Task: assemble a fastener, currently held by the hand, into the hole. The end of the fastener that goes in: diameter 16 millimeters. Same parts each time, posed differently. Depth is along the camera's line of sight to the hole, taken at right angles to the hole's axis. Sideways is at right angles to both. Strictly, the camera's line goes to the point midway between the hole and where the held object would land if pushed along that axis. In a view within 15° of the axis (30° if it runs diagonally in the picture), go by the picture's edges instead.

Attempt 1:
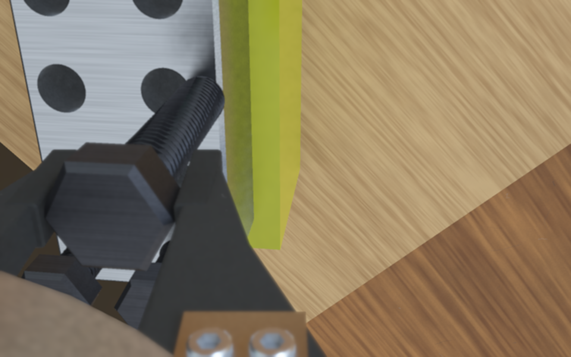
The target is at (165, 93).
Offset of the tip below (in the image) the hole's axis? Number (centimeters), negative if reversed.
0.04
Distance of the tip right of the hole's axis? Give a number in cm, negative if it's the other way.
1.34
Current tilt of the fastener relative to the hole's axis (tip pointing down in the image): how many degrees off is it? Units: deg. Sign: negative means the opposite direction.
1
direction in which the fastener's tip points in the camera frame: [0.11, -0.42, 0.90]

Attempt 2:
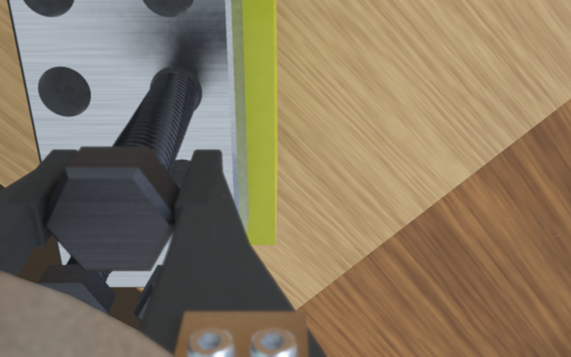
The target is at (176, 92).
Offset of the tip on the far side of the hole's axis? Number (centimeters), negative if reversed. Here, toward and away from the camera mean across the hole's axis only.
0.00
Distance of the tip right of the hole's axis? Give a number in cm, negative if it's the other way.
0.01
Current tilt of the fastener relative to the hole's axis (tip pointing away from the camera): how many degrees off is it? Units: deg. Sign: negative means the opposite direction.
0
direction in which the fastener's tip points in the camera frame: [0.00, -0.45, 0.89]

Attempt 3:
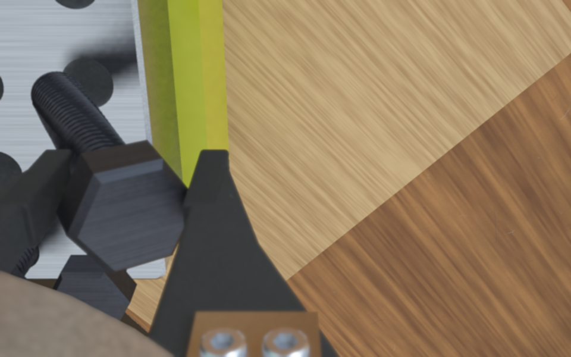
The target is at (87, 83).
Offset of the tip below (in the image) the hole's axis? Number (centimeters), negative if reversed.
-0.04
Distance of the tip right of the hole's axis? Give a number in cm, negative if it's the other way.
-0.62
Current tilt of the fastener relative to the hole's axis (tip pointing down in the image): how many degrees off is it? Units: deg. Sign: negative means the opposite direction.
-3
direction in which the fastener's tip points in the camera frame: [-0.50, -0.43, 0.76]

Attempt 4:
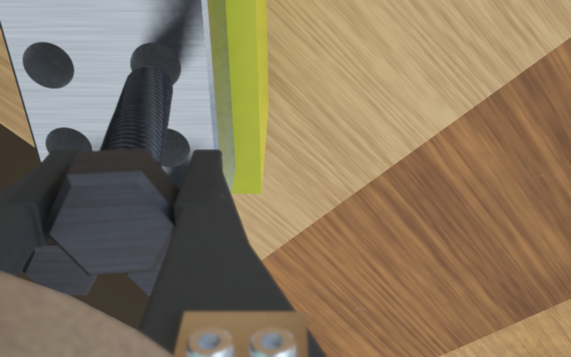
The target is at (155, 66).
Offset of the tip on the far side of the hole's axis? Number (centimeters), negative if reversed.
0.14
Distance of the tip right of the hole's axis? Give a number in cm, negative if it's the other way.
0.09
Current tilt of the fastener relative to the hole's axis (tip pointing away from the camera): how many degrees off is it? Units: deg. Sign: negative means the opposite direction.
9
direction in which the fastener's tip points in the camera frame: [-0.11, -0.48, 0.87]

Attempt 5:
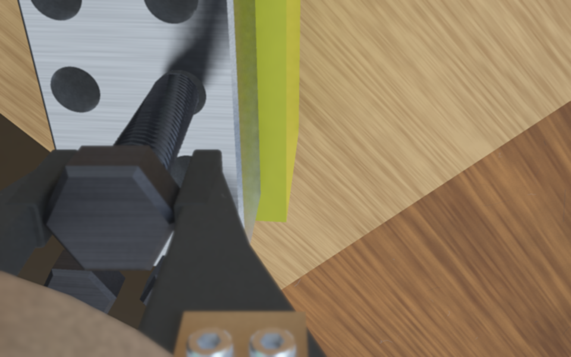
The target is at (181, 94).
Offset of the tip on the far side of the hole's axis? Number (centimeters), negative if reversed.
-0.20
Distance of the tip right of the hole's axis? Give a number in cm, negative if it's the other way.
-0.13
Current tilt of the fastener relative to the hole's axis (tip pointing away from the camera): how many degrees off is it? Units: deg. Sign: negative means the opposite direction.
9
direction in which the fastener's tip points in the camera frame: [0.00, -0.44, 0.90]

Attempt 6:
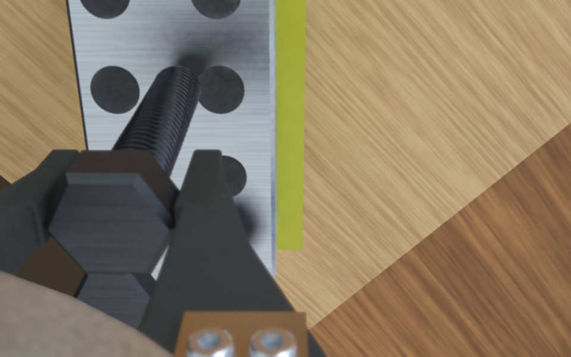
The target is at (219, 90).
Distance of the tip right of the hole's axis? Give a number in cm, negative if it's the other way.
-1.28
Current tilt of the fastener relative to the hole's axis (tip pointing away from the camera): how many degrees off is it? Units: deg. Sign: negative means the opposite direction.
-6
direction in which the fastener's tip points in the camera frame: [0.01, -0.48, 0.88]

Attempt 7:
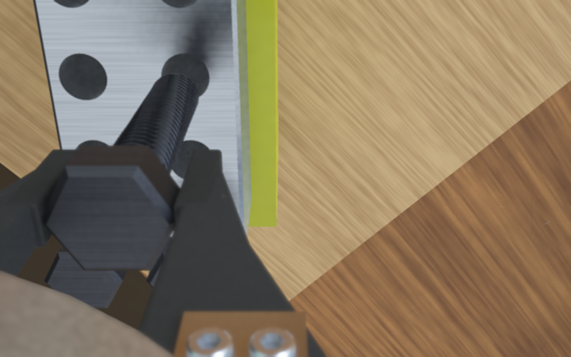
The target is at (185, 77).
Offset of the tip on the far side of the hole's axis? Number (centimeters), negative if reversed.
0.00
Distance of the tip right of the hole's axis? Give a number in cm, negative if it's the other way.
0.00
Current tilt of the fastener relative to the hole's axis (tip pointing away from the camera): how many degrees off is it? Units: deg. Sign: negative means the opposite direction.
0
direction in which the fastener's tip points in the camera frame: [0.00, -0.44, 0.90]

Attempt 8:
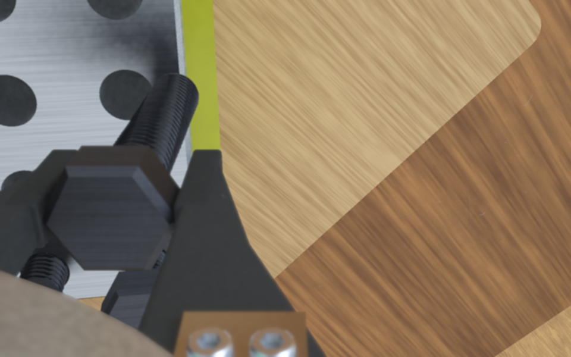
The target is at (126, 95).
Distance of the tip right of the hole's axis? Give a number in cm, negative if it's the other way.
1.57
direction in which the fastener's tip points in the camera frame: [0.00, -0.44, 0.90]
